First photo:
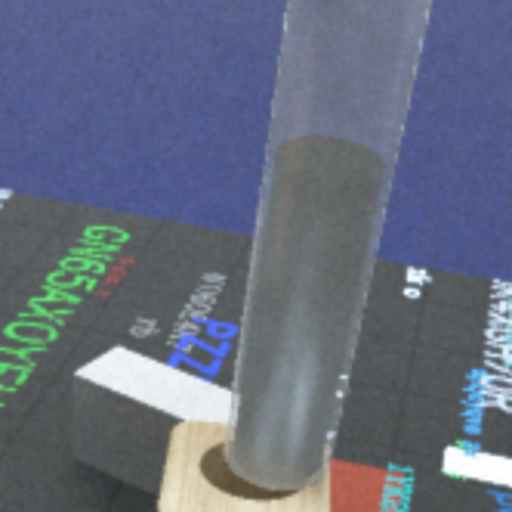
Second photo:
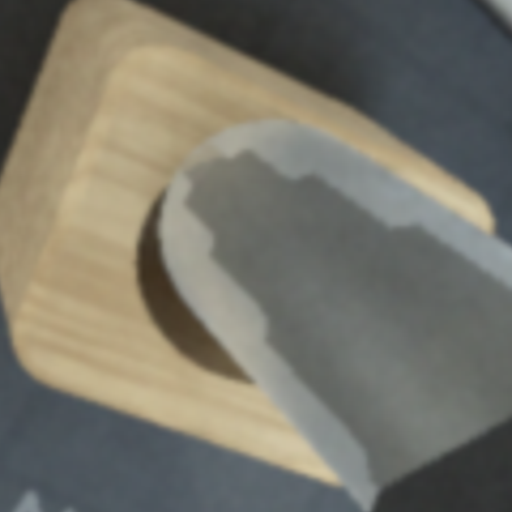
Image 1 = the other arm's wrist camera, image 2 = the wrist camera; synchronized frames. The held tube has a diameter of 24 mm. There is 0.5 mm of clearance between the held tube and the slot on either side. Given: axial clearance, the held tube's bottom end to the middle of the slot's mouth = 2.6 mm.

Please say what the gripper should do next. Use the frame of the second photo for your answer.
Tilt the held tube's tail end 4 degrees left, pivoting on its tip. Shift the held tube 0.0022 m left and 0.0042 m down in the image. Then guide it straight in.
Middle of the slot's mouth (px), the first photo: (254, 469)
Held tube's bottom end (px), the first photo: (276, 460)
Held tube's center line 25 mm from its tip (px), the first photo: (293, 364)
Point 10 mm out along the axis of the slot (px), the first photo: (259, 430)
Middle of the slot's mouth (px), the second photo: (262, 272)
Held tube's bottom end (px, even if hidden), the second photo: (281, 235)
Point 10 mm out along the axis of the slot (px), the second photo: (280, 294)
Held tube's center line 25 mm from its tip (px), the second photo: (348, 294)
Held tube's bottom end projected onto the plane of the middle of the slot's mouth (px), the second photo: (276, 230)
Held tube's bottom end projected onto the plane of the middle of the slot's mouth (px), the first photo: (274, 470)
